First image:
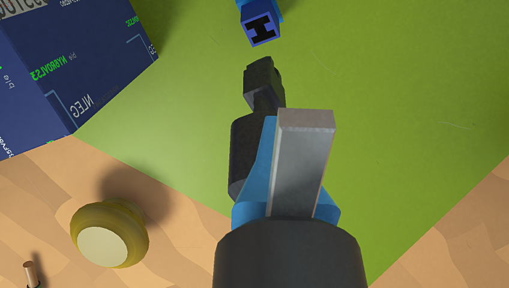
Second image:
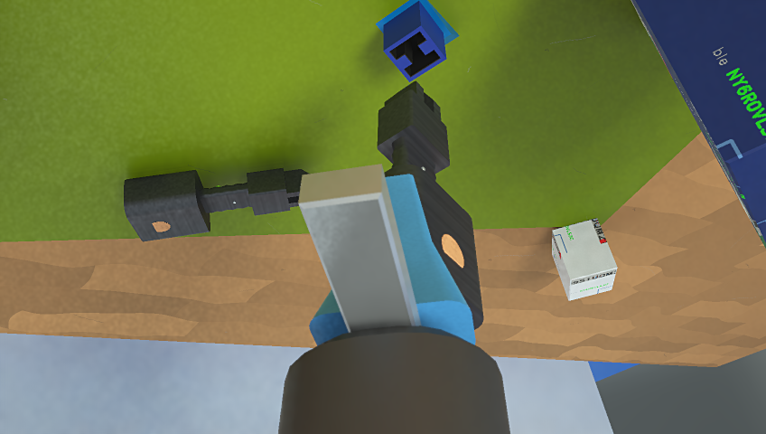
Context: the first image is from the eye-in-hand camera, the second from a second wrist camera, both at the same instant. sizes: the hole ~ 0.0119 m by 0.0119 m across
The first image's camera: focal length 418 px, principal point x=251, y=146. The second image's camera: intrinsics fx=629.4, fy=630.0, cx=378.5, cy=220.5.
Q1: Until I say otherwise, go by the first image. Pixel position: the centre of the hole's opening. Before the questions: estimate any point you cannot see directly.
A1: x=260, y=29

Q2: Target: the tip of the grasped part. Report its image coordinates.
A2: x=263, y=62

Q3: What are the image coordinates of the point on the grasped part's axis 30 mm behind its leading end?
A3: x=265, y=104

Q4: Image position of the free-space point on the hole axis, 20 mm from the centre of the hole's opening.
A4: x=260, y=52

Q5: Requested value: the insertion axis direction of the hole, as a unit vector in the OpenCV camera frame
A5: [0.01, -0.71, 0.70]

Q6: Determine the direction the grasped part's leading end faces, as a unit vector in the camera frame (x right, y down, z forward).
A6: [0.00, -0.71, 0.70]

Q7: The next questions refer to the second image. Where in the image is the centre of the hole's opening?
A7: x=415, y=55

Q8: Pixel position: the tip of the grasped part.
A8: x=411, y=91

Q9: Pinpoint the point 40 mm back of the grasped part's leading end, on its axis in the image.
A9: x=414, y=180

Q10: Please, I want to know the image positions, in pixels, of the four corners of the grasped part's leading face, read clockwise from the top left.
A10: x=400, y=90, x=413, y=81, x=422, y=92, x=410, y=100

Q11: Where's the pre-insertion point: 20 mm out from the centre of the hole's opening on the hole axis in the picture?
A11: x=417, y=89

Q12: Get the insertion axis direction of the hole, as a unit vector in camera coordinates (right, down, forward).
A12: [0.01, -0.71, 0.70]

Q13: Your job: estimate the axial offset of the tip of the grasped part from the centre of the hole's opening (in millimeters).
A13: 24.1 mm

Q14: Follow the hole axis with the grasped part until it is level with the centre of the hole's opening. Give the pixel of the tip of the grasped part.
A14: x=409, y=49

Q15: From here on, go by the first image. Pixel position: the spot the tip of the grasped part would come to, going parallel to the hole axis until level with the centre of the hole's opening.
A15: x=263, y=34

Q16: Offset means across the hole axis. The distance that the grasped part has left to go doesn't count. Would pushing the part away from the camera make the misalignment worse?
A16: Yes

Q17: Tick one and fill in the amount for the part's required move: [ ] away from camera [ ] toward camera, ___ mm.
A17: Toward camera, 2.5 mm

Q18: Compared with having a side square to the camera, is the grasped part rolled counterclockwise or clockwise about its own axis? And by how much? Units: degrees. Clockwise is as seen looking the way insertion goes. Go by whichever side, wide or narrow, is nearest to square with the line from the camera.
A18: Counterclockwise, 23°

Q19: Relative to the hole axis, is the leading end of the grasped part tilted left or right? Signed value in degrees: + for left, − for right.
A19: 1

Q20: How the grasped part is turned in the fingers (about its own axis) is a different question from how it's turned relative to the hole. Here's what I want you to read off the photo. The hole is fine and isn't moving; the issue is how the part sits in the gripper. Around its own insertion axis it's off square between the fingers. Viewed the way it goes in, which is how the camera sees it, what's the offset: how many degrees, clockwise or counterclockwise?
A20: 29 degrees counterclockwise

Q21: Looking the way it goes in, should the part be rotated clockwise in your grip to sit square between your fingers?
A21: Yes

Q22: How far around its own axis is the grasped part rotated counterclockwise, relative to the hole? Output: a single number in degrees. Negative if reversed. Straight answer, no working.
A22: 2
